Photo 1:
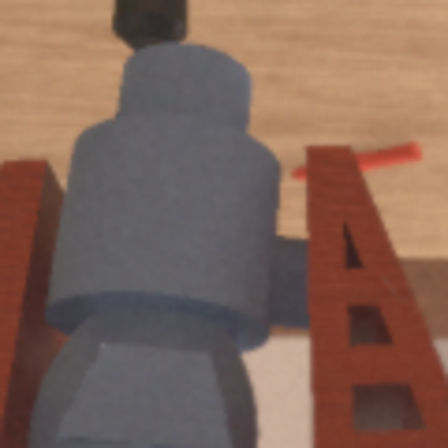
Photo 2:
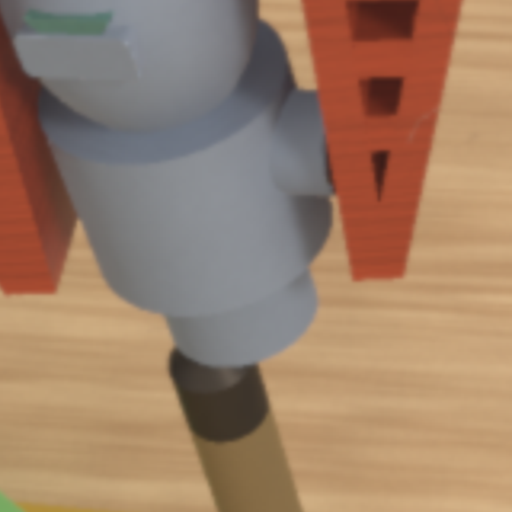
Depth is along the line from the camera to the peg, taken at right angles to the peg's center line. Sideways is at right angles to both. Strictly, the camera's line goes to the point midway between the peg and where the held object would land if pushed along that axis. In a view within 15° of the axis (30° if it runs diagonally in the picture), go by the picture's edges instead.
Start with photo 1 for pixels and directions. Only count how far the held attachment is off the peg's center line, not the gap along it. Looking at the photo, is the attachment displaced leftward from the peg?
No

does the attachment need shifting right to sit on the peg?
no

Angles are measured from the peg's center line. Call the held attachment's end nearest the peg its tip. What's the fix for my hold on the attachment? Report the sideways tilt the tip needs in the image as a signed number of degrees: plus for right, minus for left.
-5°

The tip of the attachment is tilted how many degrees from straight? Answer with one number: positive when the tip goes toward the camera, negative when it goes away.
-5°

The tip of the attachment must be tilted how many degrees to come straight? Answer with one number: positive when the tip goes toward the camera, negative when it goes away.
+5°

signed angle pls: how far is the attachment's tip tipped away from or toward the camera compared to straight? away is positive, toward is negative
+5°

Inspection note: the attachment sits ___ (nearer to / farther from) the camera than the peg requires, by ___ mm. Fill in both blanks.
Nearer to, 0.8 mm

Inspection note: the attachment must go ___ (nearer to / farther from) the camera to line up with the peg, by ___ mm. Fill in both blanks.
Farther from, 0.8 mm

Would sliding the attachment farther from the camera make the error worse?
No
